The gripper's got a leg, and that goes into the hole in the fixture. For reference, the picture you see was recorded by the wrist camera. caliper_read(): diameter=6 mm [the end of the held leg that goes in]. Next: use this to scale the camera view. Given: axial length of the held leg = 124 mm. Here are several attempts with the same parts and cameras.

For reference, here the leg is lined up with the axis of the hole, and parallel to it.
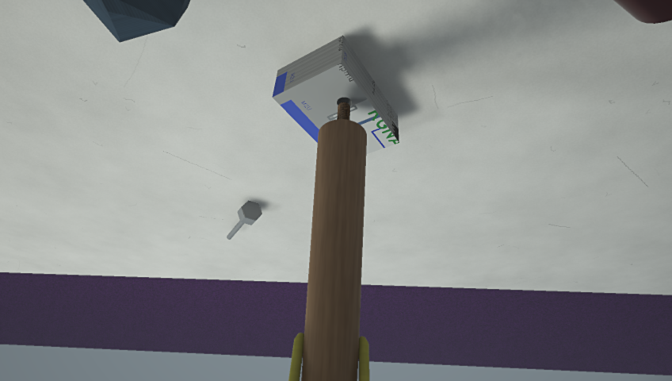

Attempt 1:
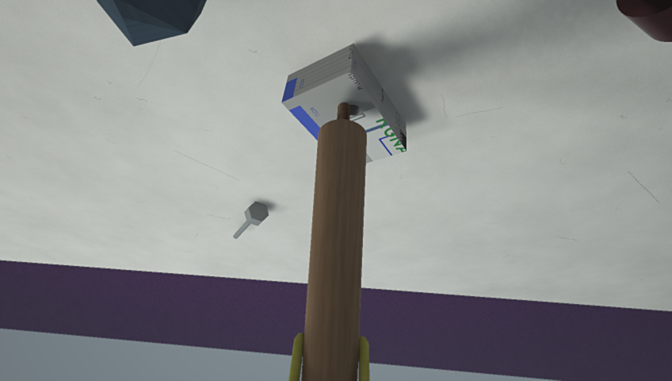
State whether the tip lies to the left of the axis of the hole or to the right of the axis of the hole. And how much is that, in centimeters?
left, 0.42 cm

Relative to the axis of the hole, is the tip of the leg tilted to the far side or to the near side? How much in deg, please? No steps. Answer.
0 deg

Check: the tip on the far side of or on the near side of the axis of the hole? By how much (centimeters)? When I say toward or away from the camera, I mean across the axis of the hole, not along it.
near side, 0.24 cm
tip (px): [344, 106]
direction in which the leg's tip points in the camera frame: [0.05, -0.83, 0.55]

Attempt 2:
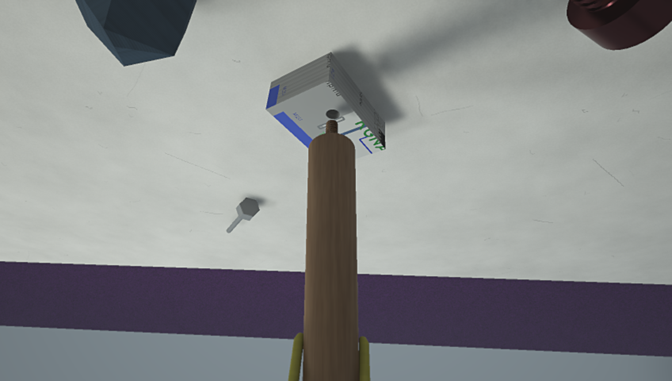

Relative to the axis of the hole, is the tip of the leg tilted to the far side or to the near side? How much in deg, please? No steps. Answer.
far side, 9 deg

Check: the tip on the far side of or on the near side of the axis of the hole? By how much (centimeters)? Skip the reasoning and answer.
near side, 0.17 cm
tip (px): [331, 124]
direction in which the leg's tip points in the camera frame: [0.00, -0.77, 0.64]

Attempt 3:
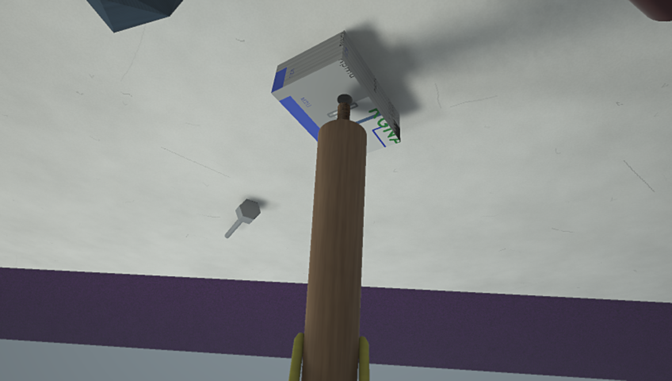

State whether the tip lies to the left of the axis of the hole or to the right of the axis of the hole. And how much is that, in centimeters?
0.00 cm

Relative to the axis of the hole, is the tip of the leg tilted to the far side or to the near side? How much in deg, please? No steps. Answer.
0 deg

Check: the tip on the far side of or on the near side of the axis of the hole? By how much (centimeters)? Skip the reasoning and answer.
far side, 0.37 cm
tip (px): [344, 106]
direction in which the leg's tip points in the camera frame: [0.05, -0.83, 0.55]

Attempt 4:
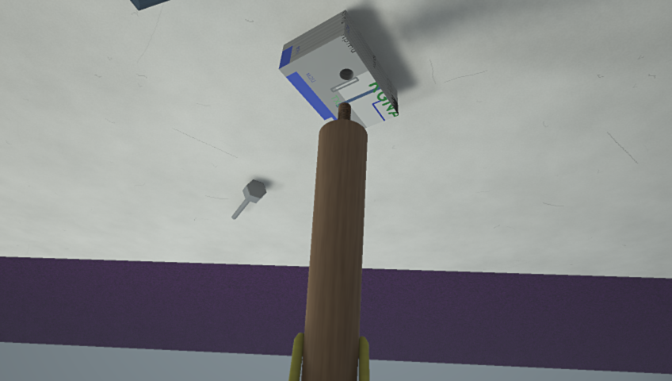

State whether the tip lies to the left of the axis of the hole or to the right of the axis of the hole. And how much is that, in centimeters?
0.00 cm

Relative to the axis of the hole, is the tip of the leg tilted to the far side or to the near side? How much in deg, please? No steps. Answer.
0 deg

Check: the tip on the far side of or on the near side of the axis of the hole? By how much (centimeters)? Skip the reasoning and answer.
far side, 0.04 cm
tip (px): [344, 106]
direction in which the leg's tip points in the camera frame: [0.05, -0.83, 0.55]

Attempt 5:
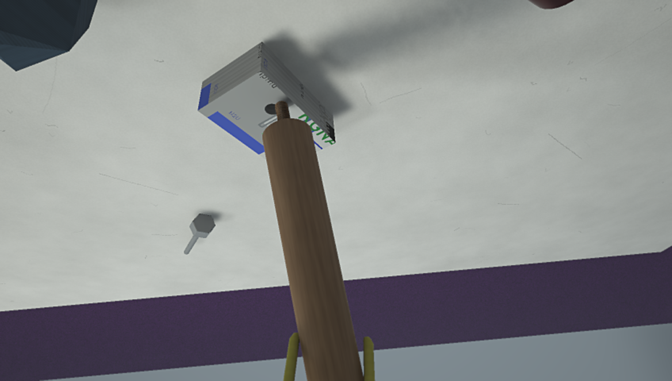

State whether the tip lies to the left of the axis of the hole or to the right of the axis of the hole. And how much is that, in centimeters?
right, 0.40 cm

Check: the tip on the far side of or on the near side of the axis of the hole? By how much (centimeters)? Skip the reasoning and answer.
near side, 0.41 cm
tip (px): [281, 105]
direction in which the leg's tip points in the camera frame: [-0.22, -0.83, 0.52]

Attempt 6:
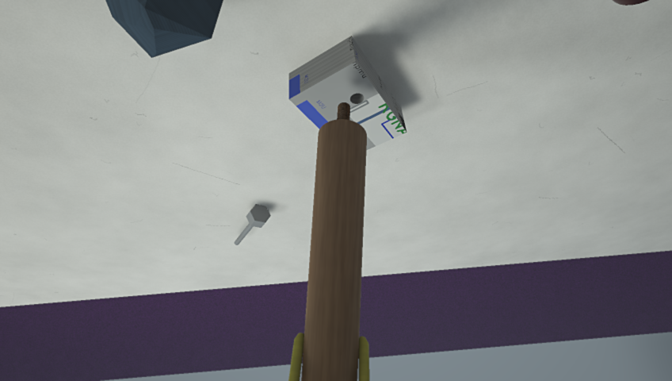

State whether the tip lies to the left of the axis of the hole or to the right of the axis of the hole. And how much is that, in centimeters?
left, 0.67 cm

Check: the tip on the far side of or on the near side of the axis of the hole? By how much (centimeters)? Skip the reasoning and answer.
near side, 0.81 cm
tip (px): [344, 106]
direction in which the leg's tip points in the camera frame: [0.05, -0.83, 0.55]

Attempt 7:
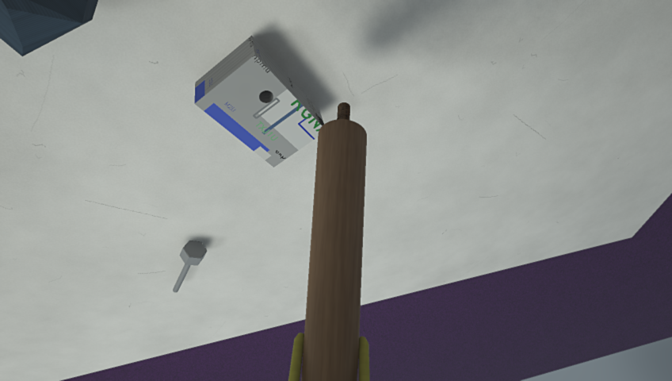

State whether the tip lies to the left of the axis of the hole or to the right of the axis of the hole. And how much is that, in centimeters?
right, 3.40 cm

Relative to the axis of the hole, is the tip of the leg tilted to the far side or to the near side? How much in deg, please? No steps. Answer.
near side, 6 deg
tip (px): [344, 106]
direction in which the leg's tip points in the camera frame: [0.05, -0.83, 0.55]
